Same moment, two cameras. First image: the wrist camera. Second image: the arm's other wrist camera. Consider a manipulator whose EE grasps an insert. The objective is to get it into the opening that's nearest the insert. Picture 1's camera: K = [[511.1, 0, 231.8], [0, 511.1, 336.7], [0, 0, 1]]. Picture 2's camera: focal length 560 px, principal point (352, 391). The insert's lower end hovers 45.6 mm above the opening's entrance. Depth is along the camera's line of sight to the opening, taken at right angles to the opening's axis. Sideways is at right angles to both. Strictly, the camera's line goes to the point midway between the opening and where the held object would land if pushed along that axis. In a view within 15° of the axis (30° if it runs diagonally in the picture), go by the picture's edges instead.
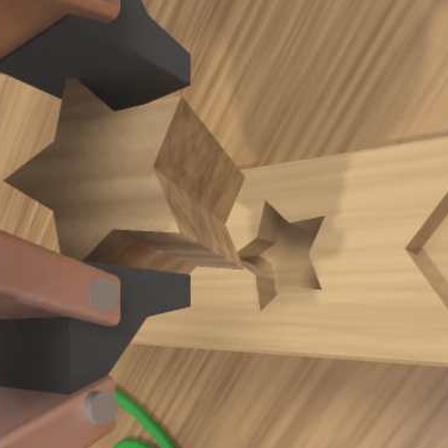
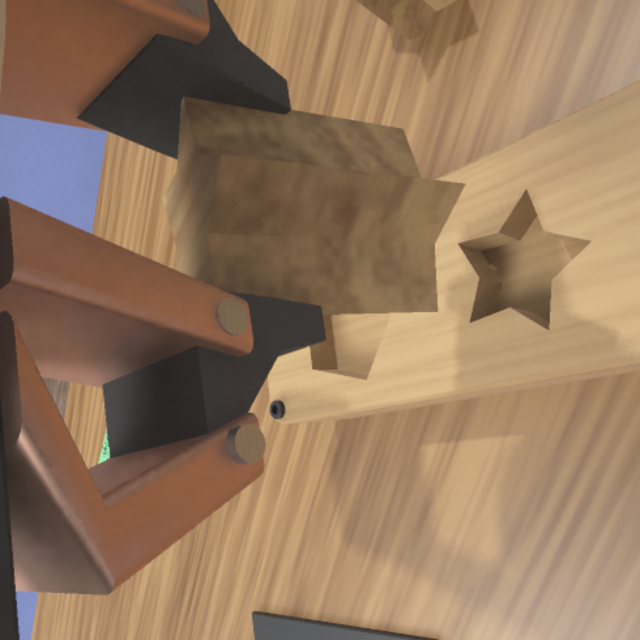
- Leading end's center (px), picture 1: (184, 226)
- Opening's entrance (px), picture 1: (278, 255)
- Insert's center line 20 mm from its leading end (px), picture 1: (148, 204)
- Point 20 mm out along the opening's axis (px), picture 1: (243, 244)
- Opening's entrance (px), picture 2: (515, 266)
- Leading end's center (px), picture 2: (403, 231)
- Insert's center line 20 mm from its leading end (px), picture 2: (305, 225)
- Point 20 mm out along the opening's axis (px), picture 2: (473, 252)
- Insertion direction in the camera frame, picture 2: [0.67, -0.02, 0.74]
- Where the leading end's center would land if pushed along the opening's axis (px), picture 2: (515, 266)
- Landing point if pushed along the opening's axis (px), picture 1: (278, 254)

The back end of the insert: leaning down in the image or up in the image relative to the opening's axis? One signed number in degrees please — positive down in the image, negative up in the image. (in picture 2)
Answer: 11

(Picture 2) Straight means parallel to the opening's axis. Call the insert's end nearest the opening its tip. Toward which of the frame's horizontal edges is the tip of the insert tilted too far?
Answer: Toward the top edge

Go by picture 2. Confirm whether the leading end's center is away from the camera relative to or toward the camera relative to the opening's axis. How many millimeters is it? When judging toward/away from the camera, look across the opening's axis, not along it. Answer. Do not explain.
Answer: 0.1 mm toward

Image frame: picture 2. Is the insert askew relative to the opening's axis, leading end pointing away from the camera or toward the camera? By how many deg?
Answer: 15° toward

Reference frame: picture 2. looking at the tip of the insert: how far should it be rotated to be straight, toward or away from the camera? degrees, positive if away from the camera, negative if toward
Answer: +15°
